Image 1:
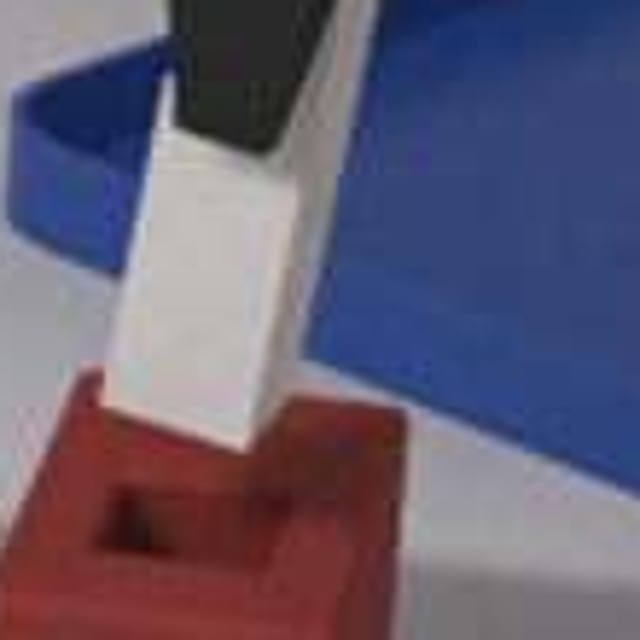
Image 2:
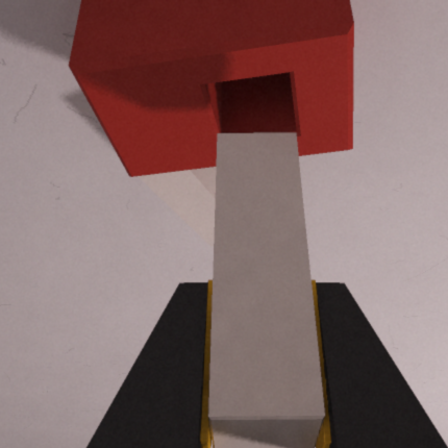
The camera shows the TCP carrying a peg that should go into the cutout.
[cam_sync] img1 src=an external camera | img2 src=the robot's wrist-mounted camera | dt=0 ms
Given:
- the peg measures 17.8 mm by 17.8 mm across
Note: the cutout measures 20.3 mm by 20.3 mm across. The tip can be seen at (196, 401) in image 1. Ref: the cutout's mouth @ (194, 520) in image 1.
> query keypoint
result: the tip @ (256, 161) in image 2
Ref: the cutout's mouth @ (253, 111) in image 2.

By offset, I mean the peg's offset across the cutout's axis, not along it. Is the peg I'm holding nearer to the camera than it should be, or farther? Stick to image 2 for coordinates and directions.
It's farther than it should be.
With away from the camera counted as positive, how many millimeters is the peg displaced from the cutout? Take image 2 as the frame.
1 mm
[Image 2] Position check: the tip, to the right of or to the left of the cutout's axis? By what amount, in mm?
0 mm
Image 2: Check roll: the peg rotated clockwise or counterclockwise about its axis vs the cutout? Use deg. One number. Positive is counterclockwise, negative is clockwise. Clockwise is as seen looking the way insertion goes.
-9
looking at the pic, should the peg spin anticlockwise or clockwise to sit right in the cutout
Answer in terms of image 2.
anticlockwise
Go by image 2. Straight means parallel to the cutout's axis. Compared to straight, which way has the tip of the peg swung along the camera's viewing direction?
Away from the camera
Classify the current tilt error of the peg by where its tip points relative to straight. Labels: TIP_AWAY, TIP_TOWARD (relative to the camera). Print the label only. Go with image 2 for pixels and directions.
TIP_AWAY
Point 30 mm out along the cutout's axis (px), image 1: (211, 286)
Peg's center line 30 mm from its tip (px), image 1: (245, 169)
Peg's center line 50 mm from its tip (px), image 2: (262, 349)
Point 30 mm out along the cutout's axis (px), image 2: (257, 209)
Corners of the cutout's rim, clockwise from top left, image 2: (204, 87), (289, 74), (296, 133), (221, 143)
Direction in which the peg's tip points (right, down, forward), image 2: [-0.01, -0.79, 0.61]
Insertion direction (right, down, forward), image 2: [-0.02, -0.86, 0.51]
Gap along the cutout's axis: 15 mm
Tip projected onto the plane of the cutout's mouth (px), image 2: (254, 114)
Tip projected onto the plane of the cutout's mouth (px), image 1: (187, 519)
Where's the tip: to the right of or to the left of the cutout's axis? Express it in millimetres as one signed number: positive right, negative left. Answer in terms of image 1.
-1
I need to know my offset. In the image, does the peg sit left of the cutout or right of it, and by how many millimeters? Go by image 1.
Left of it, 1 mm
